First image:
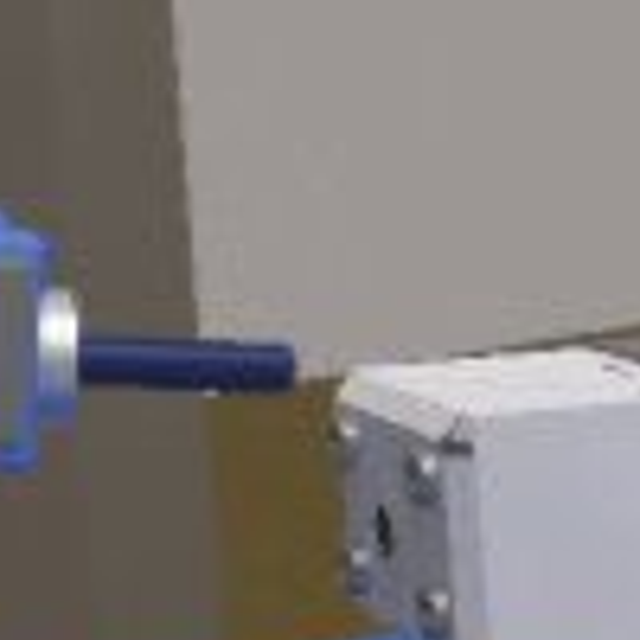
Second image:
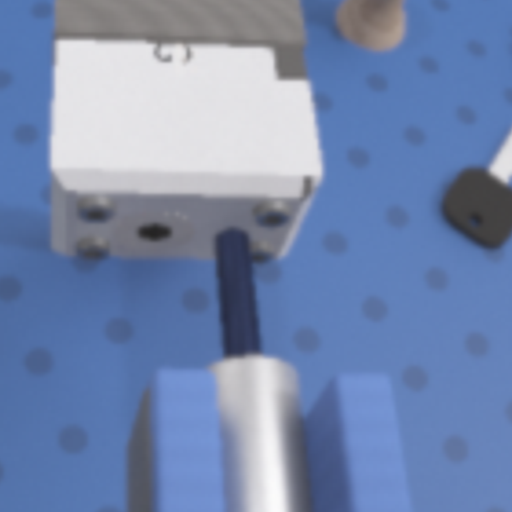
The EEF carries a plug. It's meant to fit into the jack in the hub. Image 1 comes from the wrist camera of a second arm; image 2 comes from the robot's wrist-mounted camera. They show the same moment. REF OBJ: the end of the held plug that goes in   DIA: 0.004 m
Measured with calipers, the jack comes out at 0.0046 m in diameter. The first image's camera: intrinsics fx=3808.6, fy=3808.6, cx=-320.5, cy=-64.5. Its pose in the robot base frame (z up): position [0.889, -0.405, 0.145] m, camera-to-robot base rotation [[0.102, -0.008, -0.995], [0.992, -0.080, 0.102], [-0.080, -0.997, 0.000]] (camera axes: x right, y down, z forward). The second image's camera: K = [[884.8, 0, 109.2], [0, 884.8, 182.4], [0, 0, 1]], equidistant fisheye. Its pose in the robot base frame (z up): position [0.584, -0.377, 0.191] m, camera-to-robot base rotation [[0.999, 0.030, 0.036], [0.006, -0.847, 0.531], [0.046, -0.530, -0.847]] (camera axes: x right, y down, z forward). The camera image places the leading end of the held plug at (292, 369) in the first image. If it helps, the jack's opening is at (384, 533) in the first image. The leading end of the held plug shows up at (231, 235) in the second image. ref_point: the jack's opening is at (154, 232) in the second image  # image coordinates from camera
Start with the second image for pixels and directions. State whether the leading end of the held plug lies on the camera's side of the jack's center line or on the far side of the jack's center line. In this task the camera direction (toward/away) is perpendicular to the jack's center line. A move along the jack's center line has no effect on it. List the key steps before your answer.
The second image: tip at (231, 235), jack at (154, 232)
The first image: tip at (292, 369), jack at (384, 533)
Let g be the gap along the axis, d the offset away from the second image's camera, and s the offset to the right in the second image
s ≈ 9.0 mm
In the second image it looks 0.5 mm out along the axis: 0.88 g + 0.48 d - 0.02 s = 0.5
In the first image it looks -13.1 mm across the axis (down is positive): 1.0 d + 0.03 s = -13.1
Solving: g = 8.1 mm, d = -13.4 mm
Answer: Camera's side
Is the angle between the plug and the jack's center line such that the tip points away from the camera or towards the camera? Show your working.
If it were straight, the plug would be seen about 62° from end-on
It's seen about 54° from end-on
Its tail end leans 62 - 54 = 8° towards the camera, so its tip points away from the camera
Answer: Away
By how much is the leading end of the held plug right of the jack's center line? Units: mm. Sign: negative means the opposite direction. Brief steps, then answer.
Tip at (231, 235), jack at (154, 232)
Gap along the axis ≈ 8.2 mm
Pushed straight in, it lands at (226, 172)
Its miss has a component of 74.8 px right
Scale that way ≈ 8.28 px/mm
Offset = 74.8 / 8.28 = 9.0 mm
Answer: +9.0
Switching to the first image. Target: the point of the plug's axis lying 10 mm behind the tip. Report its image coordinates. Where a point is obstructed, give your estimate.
(165, 363)
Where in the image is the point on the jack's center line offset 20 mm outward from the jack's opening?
(137, 557)
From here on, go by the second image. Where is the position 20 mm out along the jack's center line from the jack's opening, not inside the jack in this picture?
(157, 381)
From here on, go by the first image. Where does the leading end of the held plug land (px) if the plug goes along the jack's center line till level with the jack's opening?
(395, 359)
